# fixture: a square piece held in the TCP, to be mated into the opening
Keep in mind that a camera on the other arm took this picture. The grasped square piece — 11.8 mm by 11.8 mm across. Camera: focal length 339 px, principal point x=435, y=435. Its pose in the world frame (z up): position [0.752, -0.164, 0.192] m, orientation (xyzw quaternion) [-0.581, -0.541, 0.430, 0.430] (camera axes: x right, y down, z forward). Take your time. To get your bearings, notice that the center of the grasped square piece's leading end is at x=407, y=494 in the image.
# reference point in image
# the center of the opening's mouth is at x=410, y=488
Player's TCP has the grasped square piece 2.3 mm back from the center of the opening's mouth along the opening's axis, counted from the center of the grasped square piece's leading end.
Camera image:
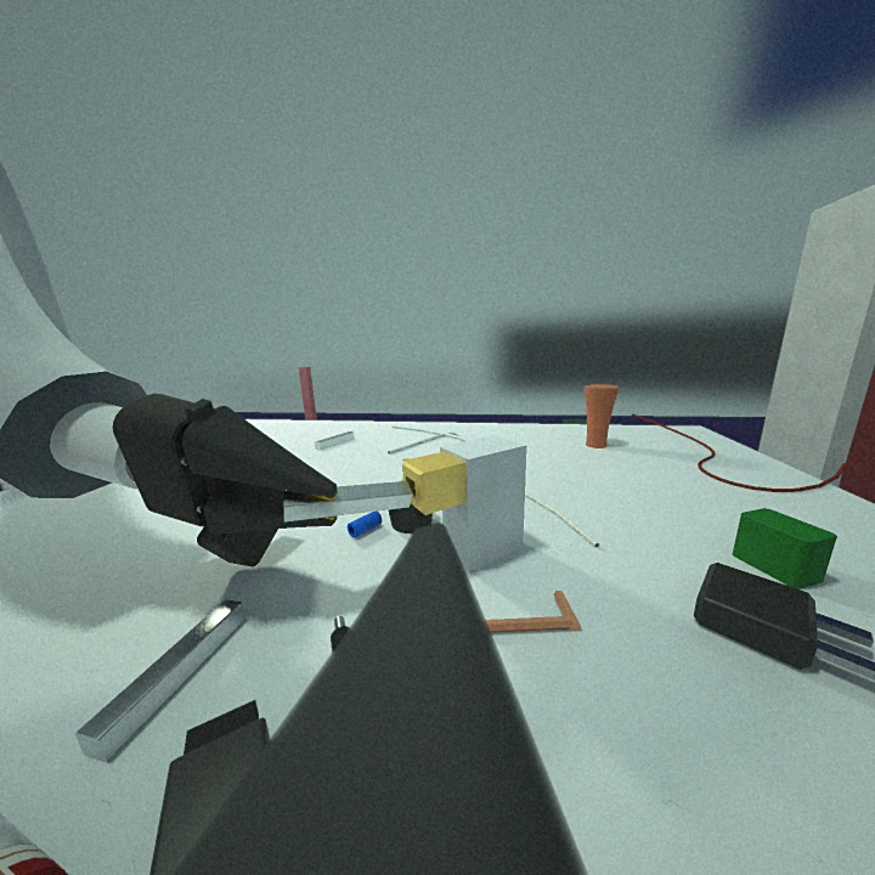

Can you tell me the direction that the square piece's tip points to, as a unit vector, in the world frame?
[-0.38, 0.92, -0.12]
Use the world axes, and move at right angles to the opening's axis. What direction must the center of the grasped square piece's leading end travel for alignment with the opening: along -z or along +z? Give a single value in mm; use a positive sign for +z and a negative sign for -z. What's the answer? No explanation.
3
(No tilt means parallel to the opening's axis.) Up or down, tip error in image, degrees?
Down 9.0°
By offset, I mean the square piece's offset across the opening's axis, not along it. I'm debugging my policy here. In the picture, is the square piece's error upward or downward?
Downward
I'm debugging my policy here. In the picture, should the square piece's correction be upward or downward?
Upward
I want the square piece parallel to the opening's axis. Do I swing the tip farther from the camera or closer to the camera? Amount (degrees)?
Farther, 2.0°
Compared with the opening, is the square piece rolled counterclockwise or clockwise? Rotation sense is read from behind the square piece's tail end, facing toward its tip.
Clockwise
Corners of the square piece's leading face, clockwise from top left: x=406, y=480, x=412, y=493, x=409, y=508, x=403, y=494
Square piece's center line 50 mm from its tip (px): x=320, y=502
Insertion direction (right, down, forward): [0.86, -0.16, 0.49]
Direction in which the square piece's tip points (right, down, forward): [0.90, -0.02, 0.43]
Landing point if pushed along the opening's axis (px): x=411, y=493
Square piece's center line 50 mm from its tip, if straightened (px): x=322, y=517
